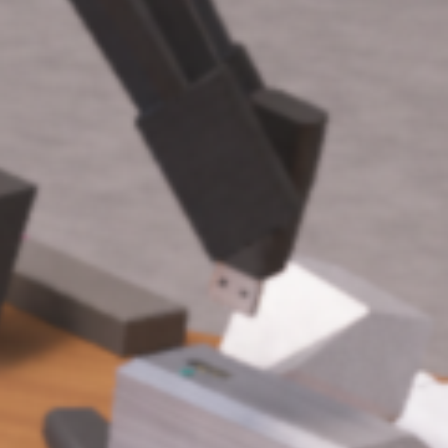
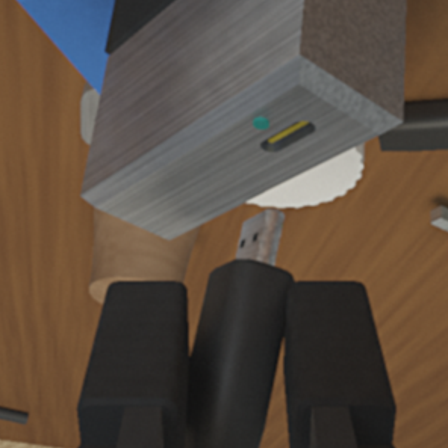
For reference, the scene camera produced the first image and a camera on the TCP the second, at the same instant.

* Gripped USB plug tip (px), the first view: x=232, y=307
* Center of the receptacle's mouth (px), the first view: x=208, y=368
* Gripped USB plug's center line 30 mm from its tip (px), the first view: x=289, y=108
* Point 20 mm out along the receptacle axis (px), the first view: x=225, y=231
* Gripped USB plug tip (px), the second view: x=263, y=217
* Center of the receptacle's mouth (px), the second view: x=287, y=137
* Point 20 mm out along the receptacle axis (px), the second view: x=273, y=287
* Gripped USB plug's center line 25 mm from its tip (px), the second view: x=219, y=425
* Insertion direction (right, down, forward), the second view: [0.10, -0.91, 0.41]
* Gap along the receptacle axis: 1.0 cm
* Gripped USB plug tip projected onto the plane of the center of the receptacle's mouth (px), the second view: x=270, y=146
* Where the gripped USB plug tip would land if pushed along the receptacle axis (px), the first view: x=223, y=374

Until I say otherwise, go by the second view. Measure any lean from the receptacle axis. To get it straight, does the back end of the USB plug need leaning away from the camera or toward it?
Toward the camera

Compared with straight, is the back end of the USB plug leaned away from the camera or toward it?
Away from the camera

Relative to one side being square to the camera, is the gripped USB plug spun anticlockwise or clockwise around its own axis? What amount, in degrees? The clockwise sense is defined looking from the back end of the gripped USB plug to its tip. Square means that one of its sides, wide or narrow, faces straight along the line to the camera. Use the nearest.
Clockwise, 21°

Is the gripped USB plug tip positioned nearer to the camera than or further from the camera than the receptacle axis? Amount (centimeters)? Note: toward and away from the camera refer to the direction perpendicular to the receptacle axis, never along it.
Further, 0.2 cm

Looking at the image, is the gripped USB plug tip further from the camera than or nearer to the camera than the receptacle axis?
Further

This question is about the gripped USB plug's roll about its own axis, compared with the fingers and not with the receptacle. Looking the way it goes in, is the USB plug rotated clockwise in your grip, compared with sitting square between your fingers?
Yes

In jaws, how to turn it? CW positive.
-24°

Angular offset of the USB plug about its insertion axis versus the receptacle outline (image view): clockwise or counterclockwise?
counterclockwise

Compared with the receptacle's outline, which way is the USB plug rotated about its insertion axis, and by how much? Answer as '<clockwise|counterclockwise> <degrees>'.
counterclockwise 15

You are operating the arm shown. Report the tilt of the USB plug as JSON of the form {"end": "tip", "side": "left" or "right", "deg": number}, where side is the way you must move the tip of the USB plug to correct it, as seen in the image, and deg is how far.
{"end": "tip", "side": "left", "deg": 6}

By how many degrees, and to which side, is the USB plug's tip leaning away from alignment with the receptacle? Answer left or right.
6 degrees, right

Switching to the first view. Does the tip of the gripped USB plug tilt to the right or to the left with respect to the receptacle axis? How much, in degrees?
Left, 8°

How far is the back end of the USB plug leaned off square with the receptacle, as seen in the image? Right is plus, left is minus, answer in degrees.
8°
